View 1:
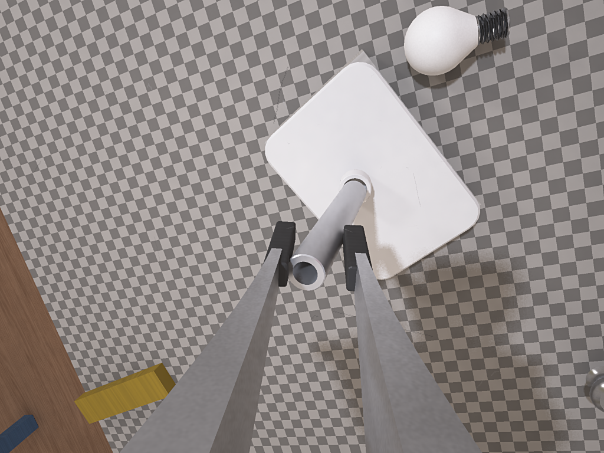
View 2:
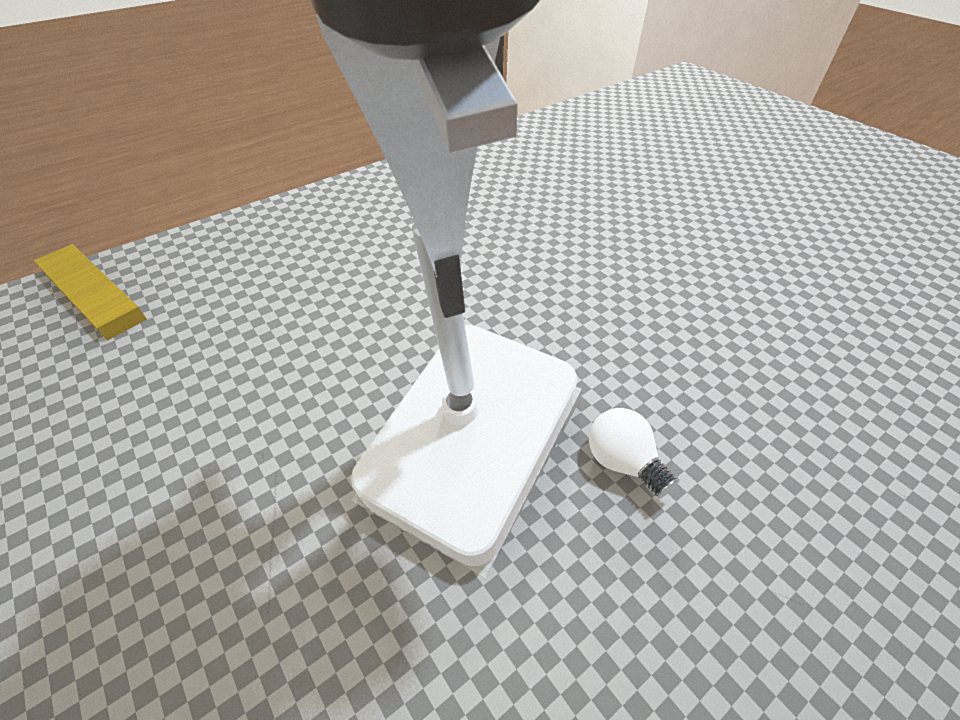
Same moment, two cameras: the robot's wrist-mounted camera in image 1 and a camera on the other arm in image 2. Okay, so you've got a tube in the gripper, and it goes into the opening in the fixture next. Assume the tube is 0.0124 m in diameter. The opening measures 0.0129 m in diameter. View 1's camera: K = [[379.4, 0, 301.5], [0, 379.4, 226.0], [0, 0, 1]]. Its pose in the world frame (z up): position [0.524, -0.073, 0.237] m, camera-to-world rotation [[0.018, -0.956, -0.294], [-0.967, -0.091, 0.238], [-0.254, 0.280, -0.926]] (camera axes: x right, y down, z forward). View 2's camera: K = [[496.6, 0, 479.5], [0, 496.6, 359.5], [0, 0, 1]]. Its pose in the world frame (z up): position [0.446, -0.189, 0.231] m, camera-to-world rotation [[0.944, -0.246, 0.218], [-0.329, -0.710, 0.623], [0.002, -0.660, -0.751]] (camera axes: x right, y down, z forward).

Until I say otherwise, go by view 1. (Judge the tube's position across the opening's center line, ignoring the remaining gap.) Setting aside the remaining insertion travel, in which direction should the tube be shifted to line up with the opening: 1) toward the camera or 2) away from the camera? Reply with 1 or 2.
2

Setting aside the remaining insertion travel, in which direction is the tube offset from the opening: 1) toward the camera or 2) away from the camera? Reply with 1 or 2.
1

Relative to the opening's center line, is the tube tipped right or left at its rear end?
Left

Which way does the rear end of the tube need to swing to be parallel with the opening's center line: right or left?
Right

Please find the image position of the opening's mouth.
(354, 190)

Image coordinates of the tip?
(353, 192)

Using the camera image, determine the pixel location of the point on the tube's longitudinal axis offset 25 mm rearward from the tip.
(344, 208)

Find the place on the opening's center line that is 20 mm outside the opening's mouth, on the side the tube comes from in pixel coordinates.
(353, 202)

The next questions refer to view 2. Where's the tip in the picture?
(461, 385)

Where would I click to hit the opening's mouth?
(459, 399)

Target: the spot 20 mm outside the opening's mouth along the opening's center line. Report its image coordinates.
(455, 377)

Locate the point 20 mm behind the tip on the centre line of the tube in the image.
(455, 356)

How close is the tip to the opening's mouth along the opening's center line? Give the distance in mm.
12 mm

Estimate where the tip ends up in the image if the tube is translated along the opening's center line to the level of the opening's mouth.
(463, 398)

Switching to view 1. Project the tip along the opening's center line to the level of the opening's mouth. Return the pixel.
(354, 186)
